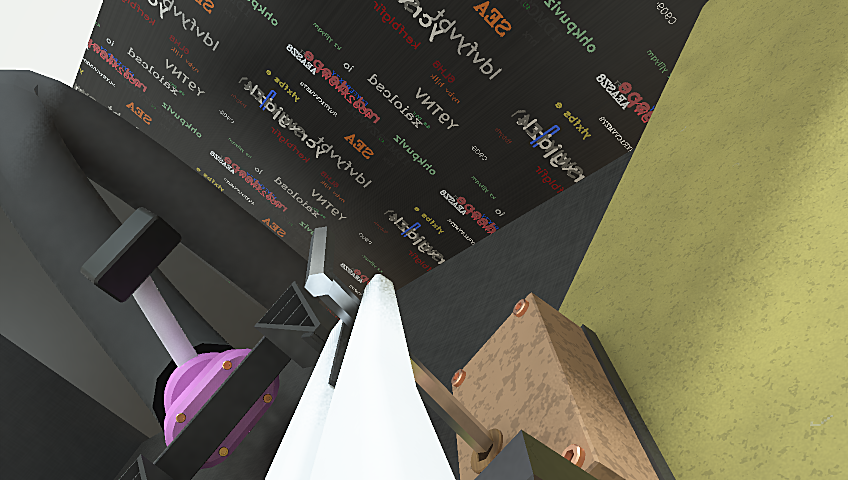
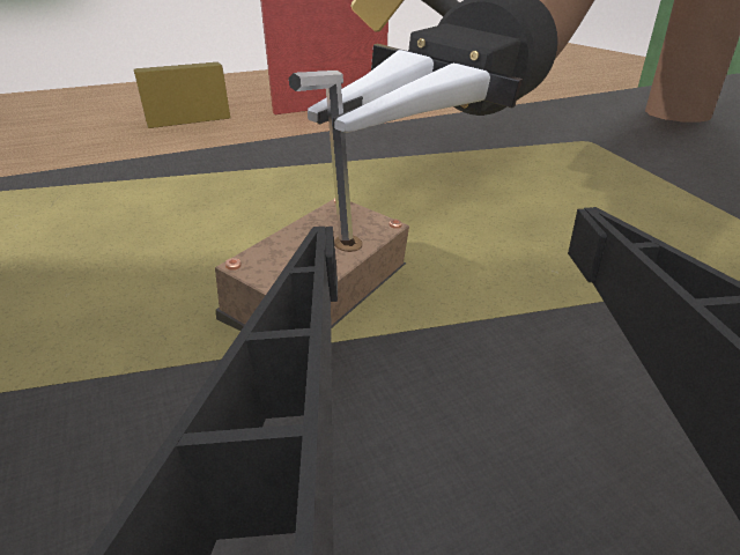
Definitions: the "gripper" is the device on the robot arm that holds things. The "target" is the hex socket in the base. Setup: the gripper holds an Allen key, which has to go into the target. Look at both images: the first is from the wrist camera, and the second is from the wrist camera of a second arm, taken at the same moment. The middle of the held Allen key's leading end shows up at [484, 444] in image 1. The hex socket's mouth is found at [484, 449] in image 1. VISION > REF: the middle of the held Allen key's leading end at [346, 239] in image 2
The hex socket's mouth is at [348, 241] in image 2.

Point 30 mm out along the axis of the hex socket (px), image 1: [401, 396]
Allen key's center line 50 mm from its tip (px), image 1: [375, 334]
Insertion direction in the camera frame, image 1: [0.80, 0.56, 0.21]
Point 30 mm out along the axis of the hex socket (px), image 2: [353, 185]
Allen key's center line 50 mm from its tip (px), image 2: [337, 131]
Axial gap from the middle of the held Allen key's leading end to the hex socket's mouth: 0.0010 m
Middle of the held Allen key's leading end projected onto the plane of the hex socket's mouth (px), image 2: [345, 241]
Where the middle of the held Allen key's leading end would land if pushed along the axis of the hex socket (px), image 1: [487, 445]

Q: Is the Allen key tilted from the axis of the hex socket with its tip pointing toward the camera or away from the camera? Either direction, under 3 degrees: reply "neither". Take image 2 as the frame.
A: Toward

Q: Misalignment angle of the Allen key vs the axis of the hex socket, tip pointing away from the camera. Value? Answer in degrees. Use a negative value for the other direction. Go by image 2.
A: -14

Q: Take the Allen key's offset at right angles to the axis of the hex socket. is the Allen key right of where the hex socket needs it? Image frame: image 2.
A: no

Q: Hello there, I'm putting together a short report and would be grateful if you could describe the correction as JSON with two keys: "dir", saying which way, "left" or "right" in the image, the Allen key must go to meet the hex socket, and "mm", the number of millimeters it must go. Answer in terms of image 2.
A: {"dir": "right", "mm": 1.2}

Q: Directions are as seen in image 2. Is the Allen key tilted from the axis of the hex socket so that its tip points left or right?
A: Right

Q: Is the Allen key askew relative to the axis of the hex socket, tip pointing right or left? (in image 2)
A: Right

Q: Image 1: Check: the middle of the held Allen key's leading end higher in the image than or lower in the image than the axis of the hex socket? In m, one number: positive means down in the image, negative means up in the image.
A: -0.0013

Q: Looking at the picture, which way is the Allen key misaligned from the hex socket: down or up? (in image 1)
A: Up

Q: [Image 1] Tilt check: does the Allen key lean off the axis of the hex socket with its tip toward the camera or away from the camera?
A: Away

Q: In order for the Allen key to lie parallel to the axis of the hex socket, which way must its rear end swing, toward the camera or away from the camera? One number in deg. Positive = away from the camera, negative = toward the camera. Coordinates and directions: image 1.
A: 14
